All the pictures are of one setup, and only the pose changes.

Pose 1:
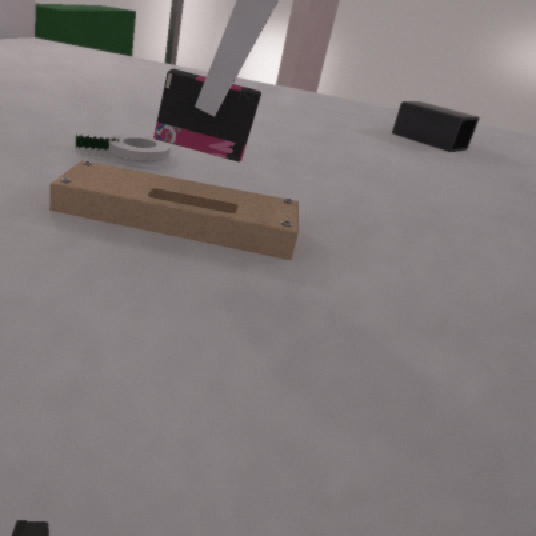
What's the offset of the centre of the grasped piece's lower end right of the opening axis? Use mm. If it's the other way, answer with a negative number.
-1.3

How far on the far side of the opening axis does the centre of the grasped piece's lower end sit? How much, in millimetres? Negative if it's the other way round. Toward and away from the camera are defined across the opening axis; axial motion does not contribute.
5.5

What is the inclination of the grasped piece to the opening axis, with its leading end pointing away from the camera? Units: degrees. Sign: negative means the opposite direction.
0
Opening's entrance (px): [192, 200]
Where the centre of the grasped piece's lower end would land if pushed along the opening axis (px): [190, 196]
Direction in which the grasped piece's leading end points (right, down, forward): [-0.21, 0.86, 0.47]

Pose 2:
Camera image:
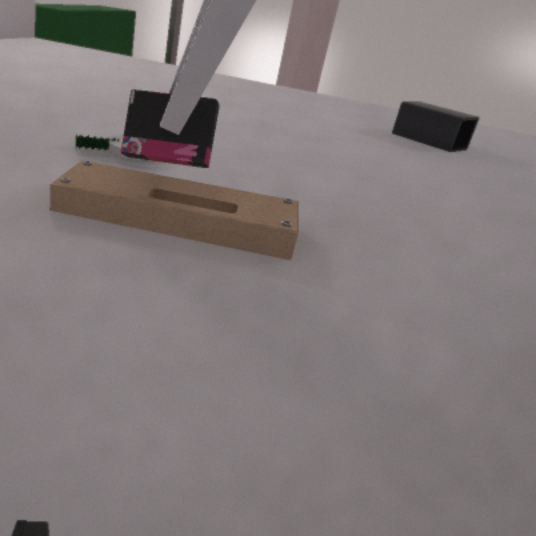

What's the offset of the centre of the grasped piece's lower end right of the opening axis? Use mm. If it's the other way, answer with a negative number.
-15.9

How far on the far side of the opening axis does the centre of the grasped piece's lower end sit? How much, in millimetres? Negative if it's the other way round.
7.8

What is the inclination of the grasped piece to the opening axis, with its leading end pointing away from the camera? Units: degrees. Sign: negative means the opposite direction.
-25
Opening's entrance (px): [192, 200]
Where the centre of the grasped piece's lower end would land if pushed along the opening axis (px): [160, 190]
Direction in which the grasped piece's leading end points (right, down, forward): [-0.17, 0.98, 0.06]

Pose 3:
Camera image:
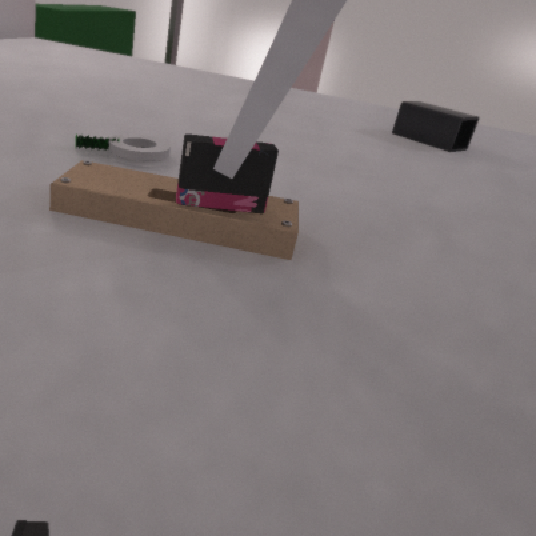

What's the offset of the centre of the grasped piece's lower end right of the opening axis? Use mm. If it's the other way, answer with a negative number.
13.0

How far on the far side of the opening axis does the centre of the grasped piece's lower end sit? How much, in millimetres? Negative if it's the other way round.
-0.3

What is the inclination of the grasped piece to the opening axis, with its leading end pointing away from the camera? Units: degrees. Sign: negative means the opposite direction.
0
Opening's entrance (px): [192, 200]
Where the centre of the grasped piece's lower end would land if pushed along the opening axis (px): [219, 205]
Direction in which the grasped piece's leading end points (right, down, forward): [-0.11, 0.88, 0.47]

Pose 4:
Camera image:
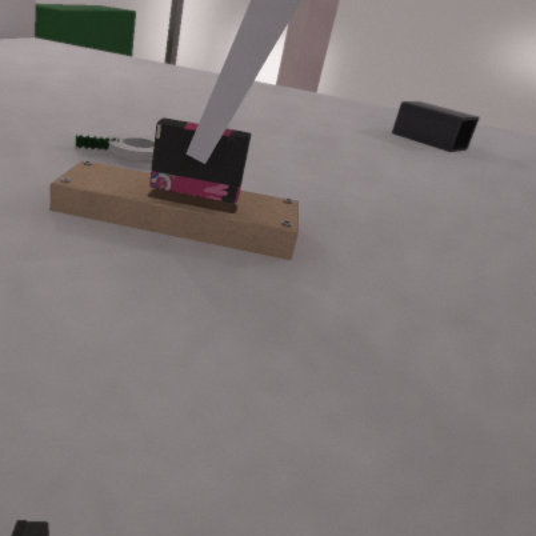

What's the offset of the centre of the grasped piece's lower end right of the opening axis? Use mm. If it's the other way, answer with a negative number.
0.0

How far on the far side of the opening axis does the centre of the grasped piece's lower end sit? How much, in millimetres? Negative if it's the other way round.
0.0

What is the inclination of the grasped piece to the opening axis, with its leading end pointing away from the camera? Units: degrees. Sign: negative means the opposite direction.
0
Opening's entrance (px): [192, 200]
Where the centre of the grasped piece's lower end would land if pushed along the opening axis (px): [192, 200]
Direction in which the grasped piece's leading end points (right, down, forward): [-0.11, 0.88, 0.47]

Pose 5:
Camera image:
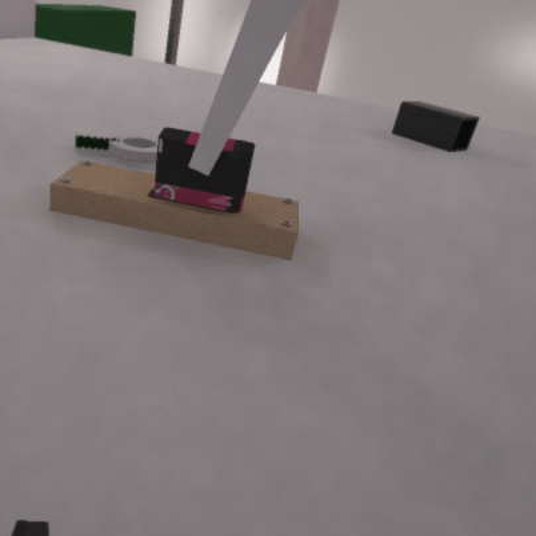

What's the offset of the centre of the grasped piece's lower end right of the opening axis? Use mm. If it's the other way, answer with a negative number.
2.6

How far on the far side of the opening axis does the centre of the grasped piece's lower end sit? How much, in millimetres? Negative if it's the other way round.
-0.8

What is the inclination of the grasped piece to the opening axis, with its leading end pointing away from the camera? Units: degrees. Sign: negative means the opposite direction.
11
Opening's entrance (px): [192, 200]
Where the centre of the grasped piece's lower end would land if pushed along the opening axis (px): [198, 201]
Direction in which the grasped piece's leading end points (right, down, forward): [-0.07, 0.78, 0.62]

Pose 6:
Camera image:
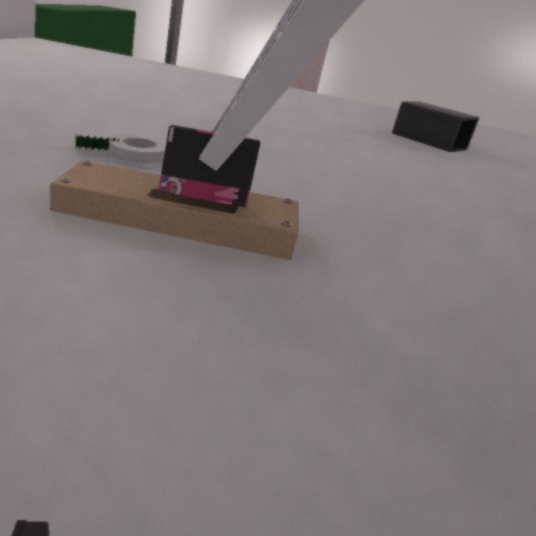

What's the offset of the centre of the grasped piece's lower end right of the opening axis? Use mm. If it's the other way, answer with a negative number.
4.3

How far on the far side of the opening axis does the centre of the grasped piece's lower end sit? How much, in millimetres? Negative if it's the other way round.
-0.2

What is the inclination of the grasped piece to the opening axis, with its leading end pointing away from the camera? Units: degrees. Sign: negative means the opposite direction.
-10
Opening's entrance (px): [192, 200]
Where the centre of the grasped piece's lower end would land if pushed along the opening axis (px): [201, 202]
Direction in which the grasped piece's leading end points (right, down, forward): [-0.16, 0.94, 0.30]

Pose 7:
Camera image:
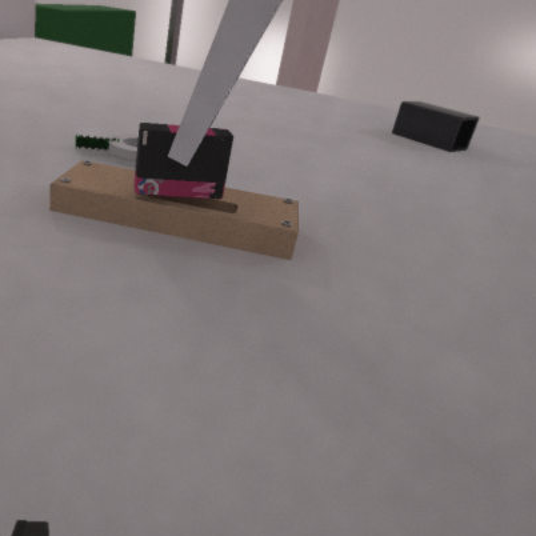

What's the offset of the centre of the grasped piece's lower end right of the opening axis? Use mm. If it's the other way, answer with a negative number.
-7.5

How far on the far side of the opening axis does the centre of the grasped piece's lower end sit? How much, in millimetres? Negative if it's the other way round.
0.4

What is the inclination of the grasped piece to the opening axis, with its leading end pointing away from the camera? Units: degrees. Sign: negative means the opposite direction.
0
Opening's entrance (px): [192, 200]
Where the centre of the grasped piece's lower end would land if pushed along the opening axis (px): [177, 198]
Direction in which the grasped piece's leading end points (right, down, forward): [-0.11, 0.87, 0.47]

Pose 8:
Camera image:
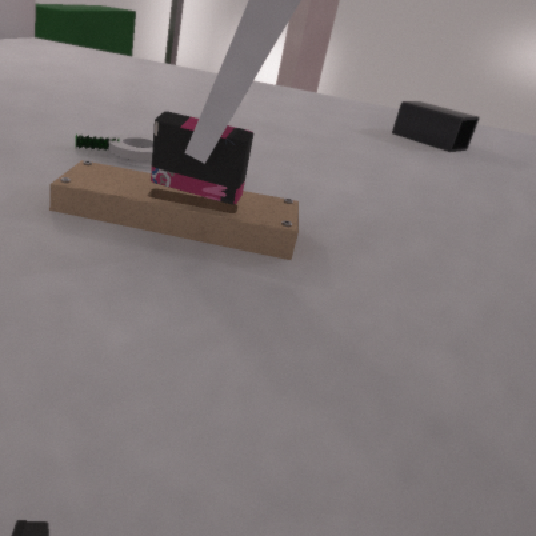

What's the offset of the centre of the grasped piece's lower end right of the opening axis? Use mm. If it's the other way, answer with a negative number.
0.6

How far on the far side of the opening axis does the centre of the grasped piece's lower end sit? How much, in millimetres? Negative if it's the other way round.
-6.2

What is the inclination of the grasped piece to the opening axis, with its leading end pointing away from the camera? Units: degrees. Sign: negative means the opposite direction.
10
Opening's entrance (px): [192, 200]
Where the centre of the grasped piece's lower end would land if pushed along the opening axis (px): [193, 205]
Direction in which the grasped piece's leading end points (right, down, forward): [-0.06, 0.79, 0.61]
